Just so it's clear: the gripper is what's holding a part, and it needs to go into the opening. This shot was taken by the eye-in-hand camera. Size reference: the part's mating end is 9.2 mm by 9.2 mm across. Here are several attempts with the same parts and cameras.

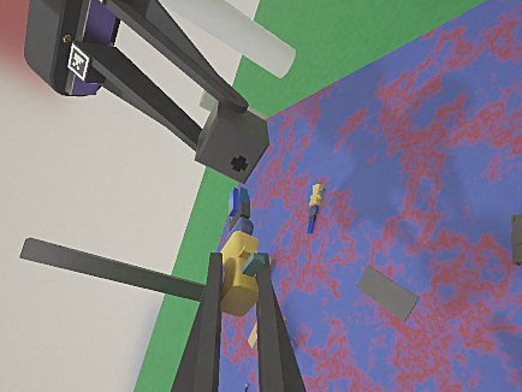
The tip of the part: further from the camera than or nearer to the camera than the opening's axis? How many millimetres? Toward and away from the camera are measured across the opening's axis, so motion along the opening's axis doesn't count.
0.0 mm
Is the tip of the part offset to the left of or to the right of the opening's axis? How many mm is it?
0.0 mm
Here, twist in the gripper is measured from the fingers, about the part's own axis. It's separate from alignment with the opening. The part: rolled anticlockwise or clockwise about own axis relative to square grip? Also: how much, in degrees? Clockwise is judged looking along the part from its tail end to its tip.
Clockwise, 28°
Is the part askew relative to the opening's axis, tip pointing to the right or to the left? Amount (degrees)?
0°
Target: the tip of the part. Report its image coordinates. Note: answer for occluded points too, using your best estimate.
(239, 193)
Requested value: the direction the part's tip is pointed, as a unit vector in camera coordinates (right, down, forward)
[-0.03, -0.69, 0.72]

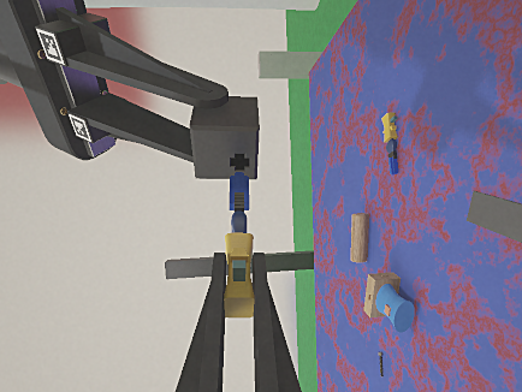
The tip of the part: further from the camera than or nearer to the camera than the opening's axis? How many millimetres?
Further, 2.7 mm
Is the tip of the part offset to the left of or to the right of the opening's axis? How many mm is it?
Left, 0.3 mm
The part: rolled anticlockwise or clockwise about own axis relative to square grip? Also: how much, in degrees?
0°
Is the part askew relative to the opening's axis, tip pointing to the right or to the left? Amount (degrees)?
0°
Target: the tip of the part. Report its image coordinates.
(239, 178)
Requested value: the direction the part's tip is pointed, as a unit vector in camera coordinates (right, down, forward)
[-0.03, -0.81, 0.58]

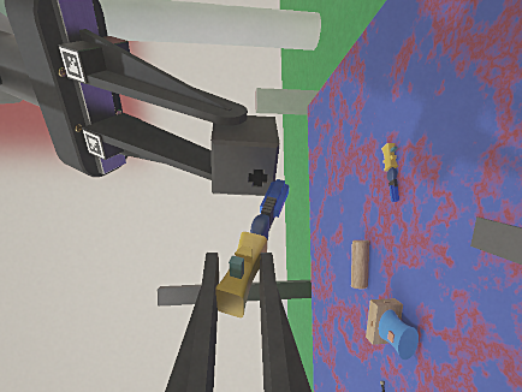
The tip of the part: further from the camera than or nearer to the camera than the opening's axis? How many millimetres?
Further, 1.9 mm
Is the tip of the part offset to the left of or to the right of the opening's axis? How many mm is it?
Right, 10.8 mm
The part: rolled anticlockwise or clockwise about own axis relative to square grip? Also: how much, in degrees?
Anticlockwise, 1°
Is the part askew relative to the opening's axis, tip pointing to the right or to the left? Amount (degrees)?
Right, 21°
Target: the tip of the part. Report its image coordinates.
(280, 185)
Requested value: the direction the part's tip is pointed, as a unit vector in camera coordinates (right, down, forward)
[0.31, -0.74, 0.60]

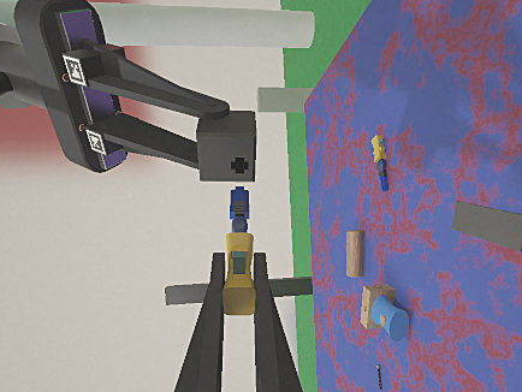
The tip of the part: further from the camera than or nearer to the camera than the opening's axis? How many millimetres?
0.0 mm
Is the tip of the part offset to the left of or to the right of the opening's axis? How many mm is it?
0.0 mm
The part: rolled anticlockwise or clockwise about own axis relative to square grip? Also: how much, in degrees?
0°
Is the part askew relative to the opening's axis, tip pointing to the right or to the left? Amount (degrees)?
0°
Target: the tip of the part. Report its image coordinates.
(239, 192)
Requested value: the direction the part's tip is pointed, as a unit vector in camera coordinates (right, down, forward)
[-0.04, -0.70, 0.72]

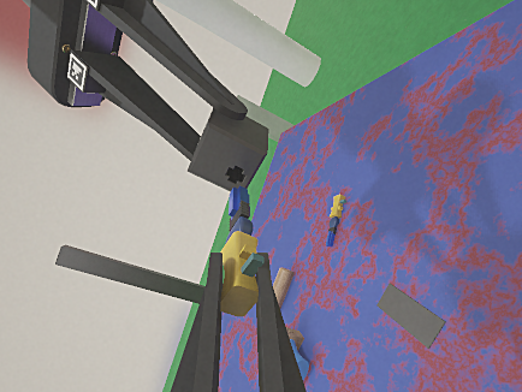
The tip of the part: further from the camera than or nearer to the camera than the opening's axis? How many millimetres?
Further, 3.5 mm
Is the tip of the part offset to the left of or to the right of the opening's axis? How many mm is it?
Right, 3.3 mm
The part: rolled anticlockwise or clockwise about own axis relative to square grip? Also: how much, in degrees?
Clockwise, 27°
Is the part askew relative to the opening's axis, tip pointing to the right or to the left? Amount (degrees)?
Left, 4°
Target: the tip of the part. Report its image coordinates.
(239, 192)
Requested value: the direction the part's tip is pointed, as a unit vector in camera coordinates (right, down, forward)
[-0.04, -0.70, 0.72]
